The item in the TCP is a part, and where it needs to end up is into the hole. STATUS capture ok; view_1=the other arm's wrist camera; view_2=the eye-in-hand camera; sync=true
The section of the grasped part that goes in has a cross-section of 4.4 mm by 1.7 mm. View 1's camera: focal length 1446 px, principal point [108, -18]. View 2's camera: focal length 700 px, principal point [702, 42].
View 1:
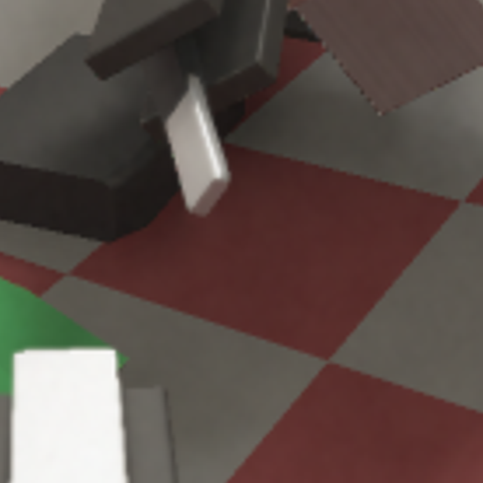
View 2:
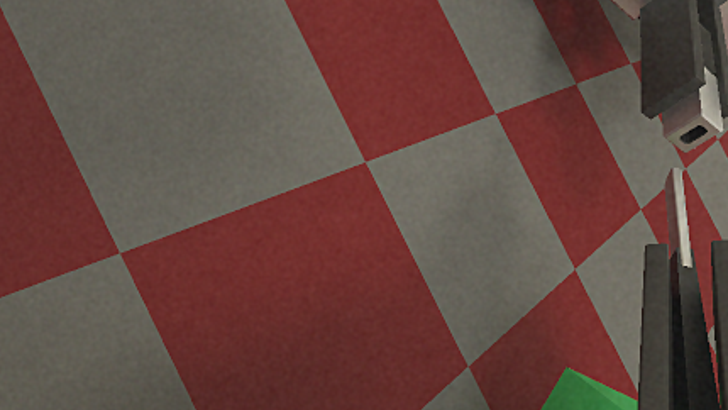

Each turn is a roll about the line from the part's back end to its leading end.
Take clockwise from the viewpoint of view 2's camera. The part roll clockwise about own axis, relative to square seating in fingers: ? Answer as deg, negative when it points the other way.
+20
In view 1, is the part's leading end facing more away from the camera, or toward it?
Toward
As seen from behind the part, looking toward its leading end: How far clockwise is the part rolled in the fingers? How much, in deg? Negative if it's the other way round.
+20
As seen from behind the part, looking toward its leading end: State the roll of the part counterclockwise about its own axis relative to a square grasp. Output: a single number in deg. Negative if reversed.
-20
